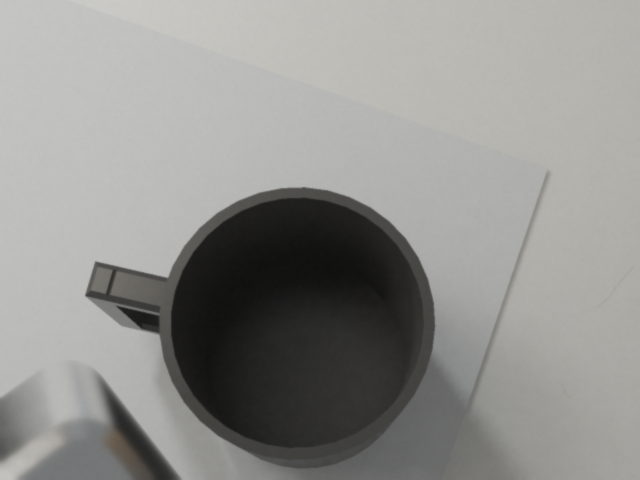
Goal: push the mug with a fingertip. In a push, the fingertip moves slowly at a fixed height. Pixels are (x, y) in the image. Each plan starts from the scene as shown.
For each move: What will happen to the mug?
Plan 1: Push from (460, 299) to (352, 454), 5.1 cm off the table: It slides, and turns clockwise by about 35° (seen from above).
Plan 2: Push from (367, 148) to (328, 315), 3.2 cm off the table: It slides, and turns clockwise by about 15° (seen from above).
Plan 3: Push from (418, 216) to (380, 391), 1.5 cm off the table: It slides, and turns clockwise by about 45° (seen from above).
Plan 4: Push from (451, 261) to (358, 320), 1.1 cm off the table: It slides along with almost no turn.
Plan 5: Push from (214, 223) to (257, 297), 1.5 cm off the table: It slides along with almost no turn.
